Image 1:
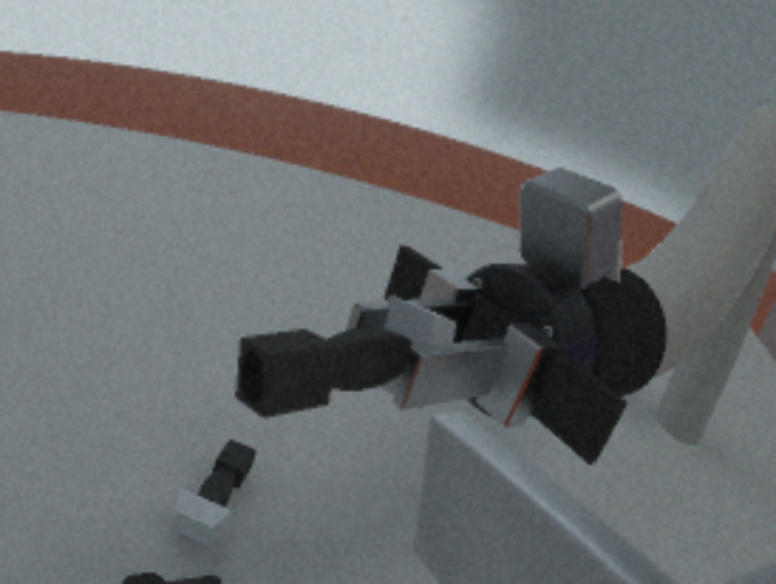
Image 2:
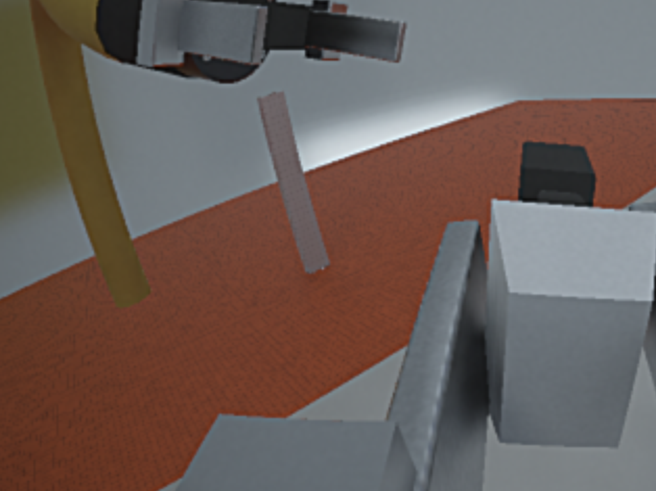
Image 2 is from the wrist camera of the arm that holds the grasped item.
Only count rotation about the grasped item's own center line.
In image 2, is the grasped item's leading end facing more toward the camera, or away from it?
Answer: Away
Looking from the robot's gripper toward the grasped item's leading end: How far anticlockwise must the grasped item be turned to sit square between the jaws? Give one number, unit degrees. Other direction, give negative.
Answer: 10.9
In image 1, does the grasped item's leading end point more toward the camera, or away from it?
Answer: Toward
